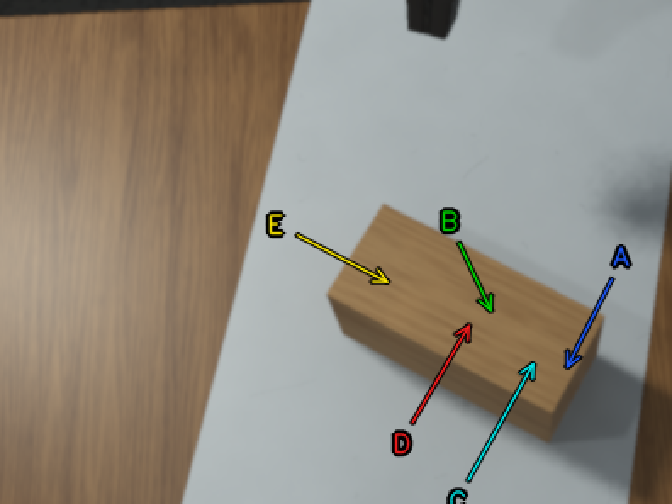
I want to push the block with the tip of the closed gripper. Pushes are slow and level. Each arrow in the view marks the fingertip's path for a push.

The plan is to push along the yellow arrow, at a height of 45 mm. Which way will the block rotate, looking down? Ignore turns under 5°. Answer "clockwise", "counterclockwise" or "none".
none
